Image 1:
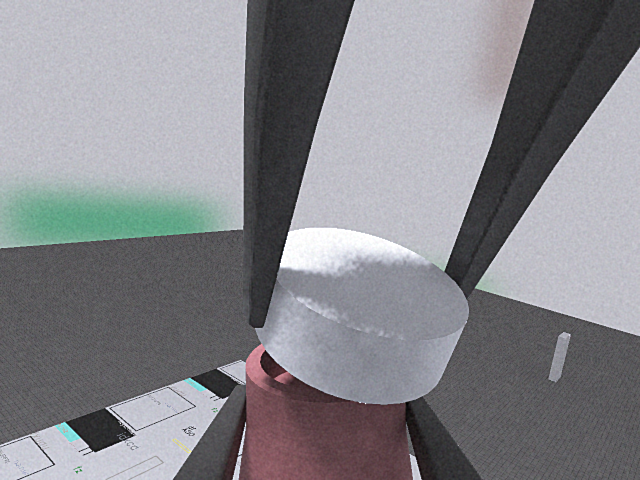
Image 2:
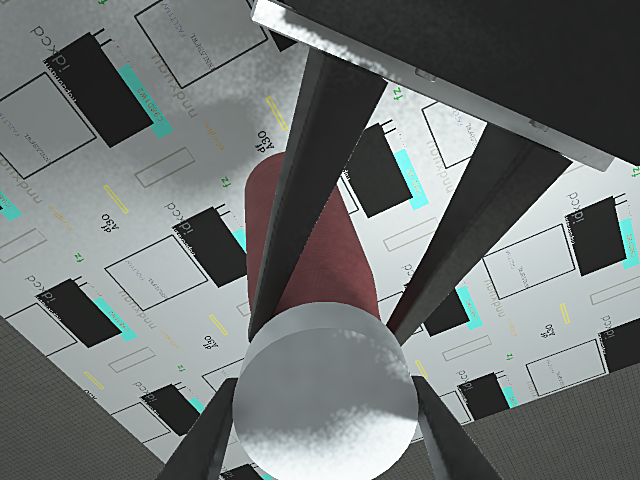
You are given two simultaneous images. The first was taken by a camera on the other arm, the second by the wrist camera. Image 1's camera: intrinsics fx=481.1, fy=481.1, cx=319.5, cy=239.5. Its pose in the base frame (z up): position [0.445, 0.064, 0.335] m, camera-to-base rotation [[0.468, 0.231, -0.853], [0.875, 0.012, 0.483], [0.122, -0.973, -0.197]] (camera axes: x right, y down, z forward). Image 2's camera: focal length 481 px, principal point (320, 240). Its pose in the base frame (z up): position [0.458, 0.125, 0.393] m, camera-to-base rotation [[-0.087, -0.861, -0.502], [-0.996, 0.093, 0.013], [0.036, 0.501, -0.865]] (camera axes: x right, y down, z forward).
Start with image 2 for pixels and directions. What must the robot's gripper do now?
Tilt the held lid's rear end 5° to the right and 19° away from the viewer, pivoting on its leading end. Shift the held lid 1.7 mm to the right and 8.3 mm away from the viewer. Then slide it straight on.
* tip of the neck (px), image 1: (325, 357)
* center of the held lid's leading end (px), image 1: (349, 332)
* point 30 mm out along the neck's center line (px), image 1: (326, 249)
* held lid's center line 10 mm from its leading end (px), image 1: (360, 299)
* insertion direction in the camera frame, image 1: [0.00, 0.98, 0.20]
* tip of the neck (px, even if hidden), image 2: (328, 370)
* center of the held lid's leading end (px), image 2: (324, 377)
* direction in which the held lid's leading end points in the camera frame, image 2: [-0.01, -0.26, 0.97]
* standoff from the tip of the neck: 9.8 mm
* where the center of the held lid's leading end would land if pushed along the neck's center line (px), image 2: (319, 353)
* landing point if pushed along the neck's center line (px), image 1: (348, 368)

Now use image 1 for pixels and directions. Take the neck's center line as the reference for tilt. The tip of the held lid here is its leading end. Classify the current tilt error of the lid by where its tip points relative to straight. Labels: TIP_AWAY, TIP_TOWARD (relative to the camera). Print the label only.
TIP_AWAY

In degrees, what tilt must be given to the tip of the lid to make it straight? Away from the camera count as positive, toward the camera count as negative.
-13°

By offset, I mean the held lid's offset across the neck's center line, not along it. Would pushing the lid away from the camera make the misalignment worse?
No

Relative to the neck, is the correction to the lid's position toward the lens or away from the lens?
Away from the lens
